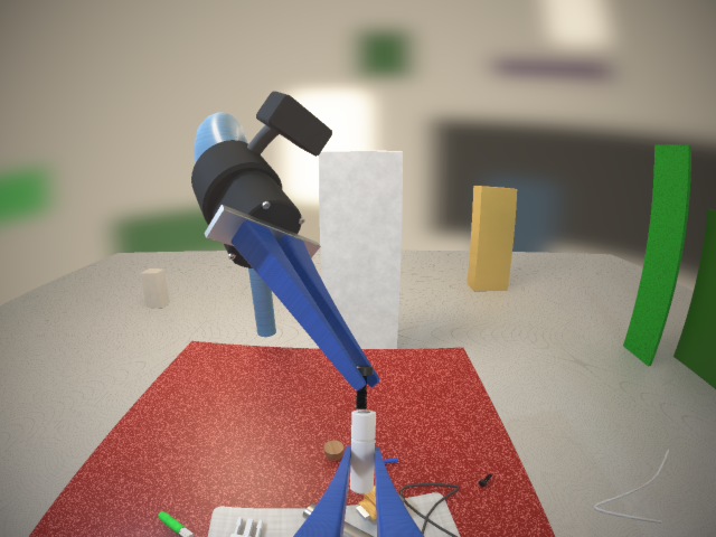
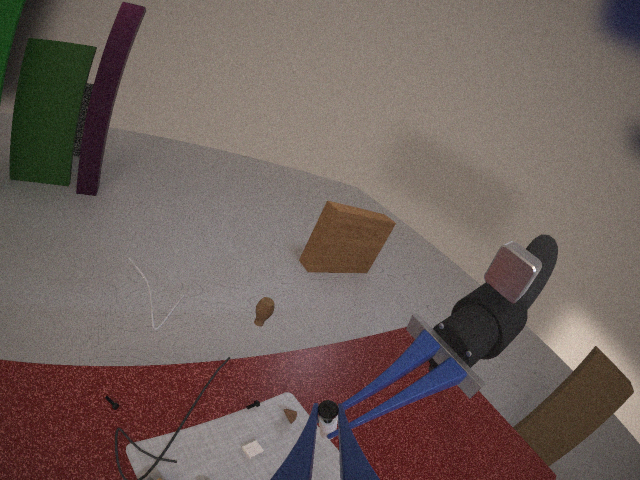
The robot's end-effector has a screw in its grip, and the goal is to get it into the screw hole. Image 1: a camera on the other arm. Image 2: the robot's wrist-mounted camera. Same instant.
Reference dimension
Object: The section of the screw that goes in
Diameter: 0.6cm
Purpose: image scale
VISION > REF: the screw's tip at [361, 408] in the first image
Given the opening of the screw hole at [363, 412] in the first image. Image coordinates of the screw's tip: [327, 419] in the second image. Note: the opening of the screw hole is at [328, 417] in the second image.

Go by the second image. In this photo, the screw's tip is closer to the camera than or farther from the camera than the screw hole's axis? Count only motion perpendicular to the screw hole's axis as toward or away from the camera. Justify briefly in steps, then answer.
The second image: tip at [327, 419], screw hole at [328, 417]
The first image: tip at [361, 408], screw hole at [363, 412]
Let g be the gap along the axis, d the offset away from the second image's camera, and s the offset to the right in the second image
s ≈ -0.2 mm
In the second image it looks -1.3 mm out along the axis: 0.28 g + 0.96 d = -1.3
In the first image it looks 1.8 mm out along the axis: 0.98 g - 0.11 d - 0.19 s = 1.8
Solving: g = 1.6 mm, d = -1.8 mm
Answer: closer
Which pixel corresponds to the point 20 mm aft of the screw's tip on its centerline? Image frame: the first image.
[361, 370]
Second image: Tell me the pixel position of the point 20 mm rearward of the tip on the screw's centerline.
[328, 410]
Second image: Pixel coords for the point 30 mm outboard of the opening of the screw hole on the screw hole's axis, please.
[328, 402]
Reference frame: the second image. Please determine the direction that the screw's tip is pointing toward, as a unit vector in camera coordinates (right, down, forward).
[0.02, 0.78, 0.63]
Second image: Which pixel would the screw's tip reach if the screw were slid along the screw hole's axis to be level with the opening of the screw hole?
[327, 419]
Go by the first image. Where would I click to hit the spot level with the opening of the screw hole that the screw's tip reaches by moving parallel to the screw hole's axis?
[361, 411]
